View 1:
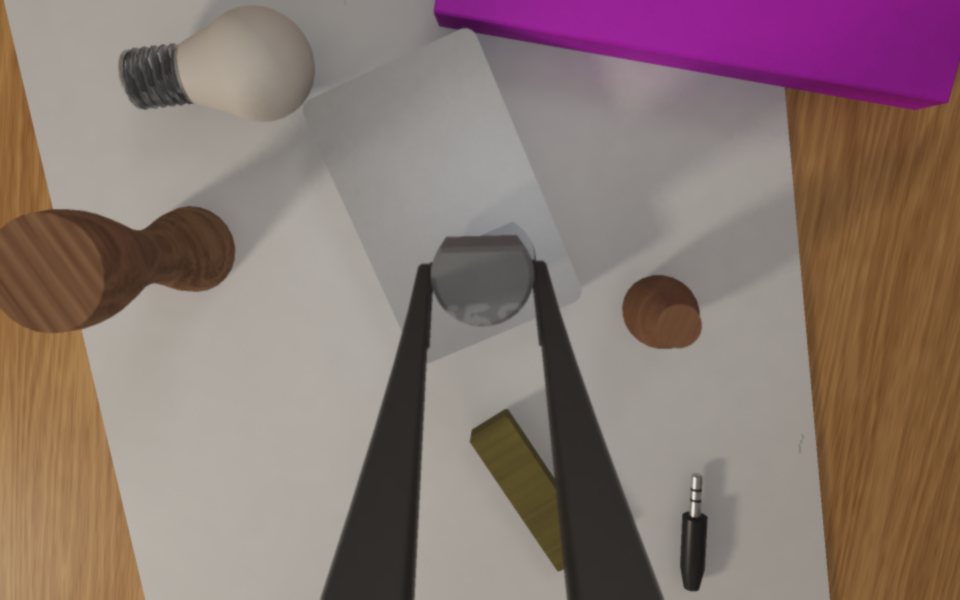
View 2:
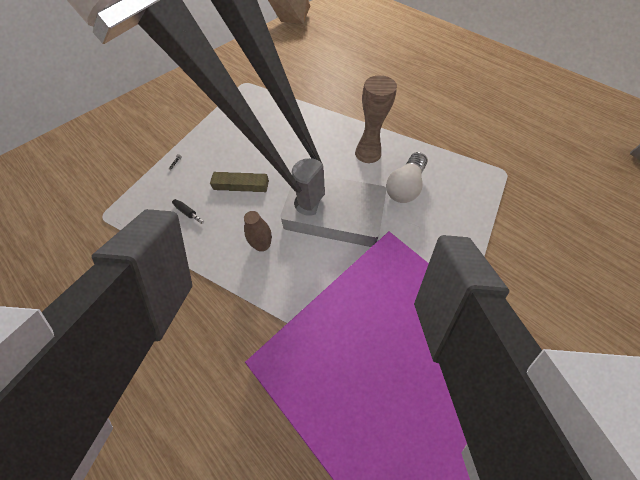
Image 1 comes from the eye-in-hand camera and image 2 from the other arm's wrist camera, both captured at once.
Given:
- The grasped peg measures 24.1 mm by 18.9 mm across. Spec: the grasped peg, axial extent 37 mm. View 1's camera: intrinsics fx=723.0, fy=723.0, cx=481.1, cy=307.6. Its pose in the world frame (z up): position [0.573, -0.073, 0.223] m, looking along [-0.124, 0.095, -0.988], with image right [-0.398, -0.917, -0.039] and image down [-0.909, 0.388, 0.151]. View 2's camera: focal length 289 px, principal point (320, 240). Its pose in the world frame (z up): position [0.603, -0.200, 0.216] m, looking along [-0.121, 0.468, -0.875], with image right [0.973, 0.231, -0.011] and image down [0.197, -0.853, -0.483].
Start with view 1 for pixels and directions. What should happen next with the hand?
Swing the grasped peg's rear end 2° left, pivoting on its tip. Twist it 22° counterclockwise, as seen from its rear end. Move the grasped peg 2.2 mm right and 0.8 mm toward the bottom of the picture. Then slide it straight in.
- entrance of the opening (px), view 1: (490, 261)
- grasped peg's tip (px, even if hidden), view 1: (482, 259)
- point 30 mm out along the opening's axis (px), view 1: (486, 272)
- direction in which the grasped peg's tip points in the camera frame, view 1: [0.00, -0.17, 0.99]
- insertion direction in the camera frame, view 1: [0.04, -0.15, 0.99]
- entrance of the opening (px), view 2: (309, 202)
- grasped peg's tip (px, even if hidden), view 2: (311, 199)
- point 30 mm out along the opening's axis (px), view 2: (307, 178)
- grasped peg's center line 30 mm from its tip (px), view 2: (308, 175)
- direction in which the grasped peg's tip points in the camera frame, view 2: [0.05, 0.46, 0.88]
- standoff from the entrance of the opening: 2.7 mm
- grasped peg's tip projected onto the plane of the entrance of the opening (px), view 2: (311, 201)
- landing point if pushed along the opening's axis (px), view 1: (482, 259)
